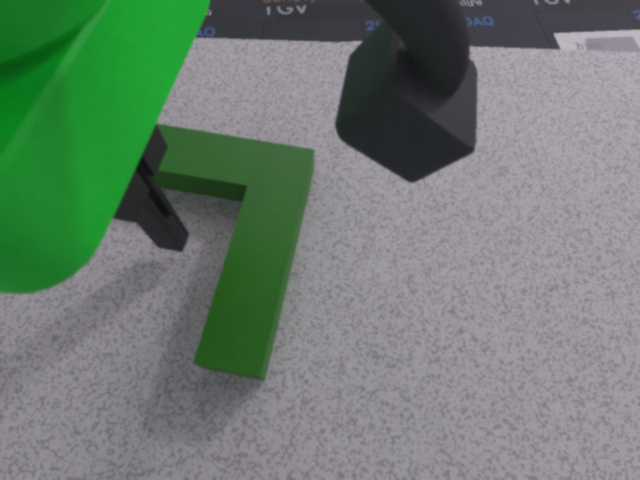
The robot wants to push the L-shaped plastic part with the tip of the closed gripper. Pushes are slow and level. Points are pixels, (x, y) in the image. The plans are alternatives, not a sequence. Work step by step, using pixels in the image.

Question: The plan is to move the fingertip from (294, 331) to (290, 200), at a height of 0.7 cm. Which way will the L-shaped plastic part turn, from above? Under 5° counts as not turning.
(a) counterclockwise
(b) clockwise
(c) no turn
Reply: Center of mass: (235, 214)
Looking along the push, its line passes 2.7 cm right of the center of mass.
The fingertip meets that side 76° from head-on, so it slides along it, and the force ends up near the center of mass.
Answer: c

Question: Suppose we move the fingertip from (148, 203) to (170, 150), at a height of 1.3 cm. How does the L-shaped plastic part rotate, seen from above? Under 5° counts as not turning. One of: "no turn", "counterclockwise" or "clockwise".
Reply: Center of mass: (235, 214)
Looking along the push, its line passes 4.1 cm left of the center of mass.
Pushing on the left turns it clockwise.
Answer: clockwise
